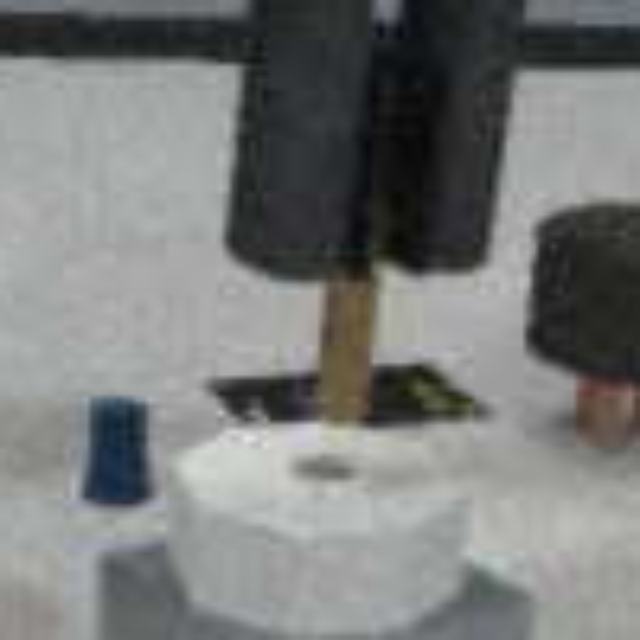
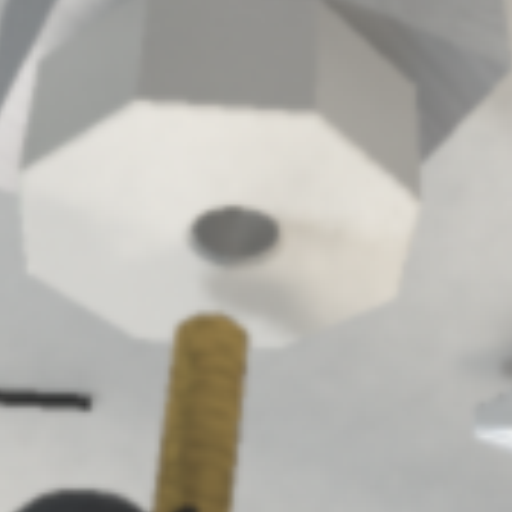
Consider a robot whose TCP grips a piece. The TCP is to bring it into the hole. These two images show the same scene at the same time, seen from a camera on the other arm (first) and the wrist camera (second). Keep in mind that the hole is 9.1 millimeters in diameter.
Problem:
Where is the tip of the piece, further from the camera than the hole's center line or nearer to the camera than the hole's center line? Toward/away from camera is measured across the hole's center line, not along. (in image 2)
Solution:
Further

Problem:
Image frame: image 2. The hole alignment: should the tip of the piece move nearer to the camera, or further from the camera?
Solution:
Nearer

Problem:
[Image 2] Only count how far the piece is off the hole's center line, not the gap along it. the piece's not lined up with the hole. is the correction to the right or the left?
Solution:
to the right

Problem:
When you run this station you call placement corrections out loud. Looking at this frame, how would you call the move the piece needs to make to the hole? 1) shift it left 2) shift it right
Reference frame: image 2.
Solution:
2

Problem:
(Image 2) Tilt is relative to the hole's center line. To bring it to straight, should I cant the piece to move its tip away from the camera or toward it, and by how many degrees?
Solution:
Tip away from the camera, 4°

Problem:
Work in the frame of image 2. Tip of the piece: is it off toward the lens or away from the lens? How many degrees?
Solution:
Toward the lens, 4°

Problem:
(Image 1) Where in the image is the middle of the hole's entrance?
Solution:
[321, 467]

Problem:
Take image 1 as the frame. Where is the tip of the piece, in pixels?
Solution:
[339, 419]

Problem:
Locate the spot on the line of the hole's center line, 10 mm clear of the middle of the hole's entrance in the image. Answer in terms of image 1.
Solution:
[325, 403]

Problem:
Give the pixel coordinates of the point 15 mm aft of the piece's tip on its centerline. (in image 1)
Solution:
[348, 323]

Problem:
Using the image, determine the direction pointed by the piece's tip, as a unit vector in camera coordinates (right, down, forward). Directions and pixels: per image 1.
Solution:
[-0.03, 0.88, 0.48]

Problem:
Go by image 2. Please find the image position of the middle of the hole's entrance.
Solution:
[235, 237]

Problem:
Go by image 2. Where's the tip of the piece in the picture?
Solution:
[213, 325]

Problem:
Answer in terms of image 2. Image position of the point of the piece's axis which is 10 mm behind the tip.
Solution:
[203, 412]

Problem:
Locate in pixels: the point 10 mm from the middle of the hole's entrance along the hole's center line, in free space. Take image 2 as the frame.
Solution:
[231, 317]

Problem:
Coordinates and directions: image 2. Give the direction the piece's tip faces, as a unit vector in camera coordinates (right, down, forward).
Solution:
[0.11, -0.88, 0.46]

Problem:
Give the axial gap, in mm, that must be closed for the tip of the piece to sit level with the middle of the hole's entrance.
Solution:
8.9 mm

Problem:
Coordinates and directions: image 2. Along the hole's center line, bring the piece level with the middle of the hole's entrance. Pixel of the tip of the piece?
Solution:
[217, 255]

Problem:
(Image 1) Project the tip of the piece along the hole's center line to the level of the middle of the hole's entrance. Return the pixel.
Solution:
[335, 476]
